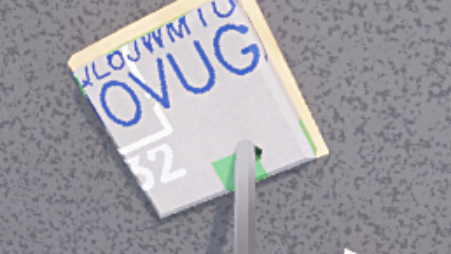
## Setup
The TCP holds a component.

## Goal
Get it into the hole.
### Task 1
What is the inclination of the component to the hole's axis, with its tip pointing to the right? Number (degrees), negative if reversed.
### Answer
-11

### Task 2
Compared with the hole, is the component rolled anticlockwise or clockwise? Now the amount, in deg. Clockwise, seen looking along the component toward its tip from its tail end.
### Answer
clockwise, 16 deg

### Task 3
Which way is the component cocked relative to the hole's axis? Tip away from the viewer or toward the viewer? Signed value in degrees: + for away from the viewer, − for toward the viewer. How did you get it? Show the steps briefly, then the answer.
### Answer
Tip at (245, 145)
30 mm back along its center line: (244, 241)
If it were straight, that would be at (223, 212)
The difference has a component of 24.7 px away from the viewer
At about 4.17 px/mm, that's 24.7 / 4.17 = 5.9 mm
Its tail end leans asin(5.9 / 30) = 11° that way, so its tip points toward the viewer
Answer: -11

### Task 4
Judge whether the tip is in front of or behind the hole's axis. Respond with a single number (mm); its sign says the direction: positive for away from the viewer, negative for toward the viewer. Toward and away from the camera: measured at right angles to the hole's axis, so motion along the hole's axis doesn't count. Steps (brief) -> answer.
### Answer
Tip at (245, 145), hole at (252, 153)
Gap along the axis ≈ 1.5 mm
Pushed straight in, it lands at (246, 142)
Its miss has a component of 8.1 px toward the viewer
Scale that way ≈ 3.76 px/mm
Offset = 8.1 / 3.76 = 2.2 mm
Answer: -2.2

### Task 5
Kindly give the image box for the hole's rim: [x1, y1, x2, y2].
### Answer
[242, 144, 261, 162]

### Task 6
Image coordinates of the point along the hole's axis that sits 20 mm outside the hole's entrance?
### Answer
(239, 195)

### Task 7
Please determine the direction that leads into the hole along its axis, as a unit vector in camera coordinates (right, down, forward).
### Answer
[0.14, -0.41, 0.90]

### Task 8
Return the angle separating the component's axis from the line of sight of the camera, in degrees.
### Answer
40 deg

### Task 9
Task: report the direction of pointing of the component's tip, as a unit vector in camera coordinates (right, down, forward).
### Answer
[0.00, -0.62, 0.78]
